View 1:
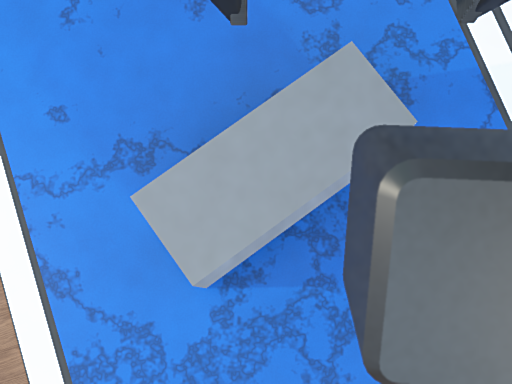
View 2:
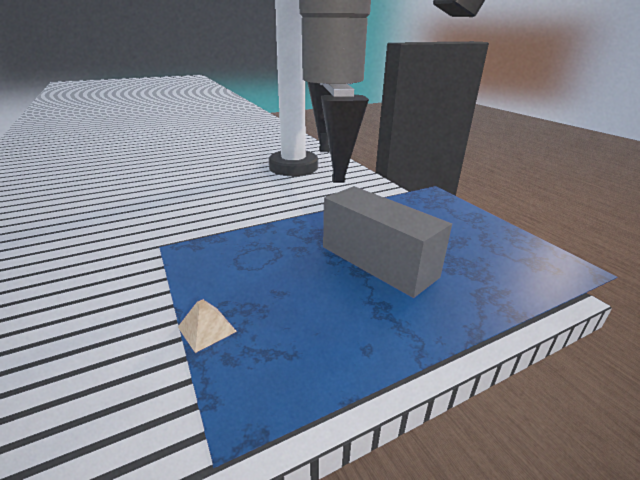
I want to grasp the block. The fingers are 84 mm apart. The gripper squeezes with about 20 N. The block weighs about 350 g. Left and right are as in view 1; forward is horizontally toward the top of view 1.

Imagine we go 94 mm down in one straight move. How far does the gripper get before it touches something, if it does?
All the way
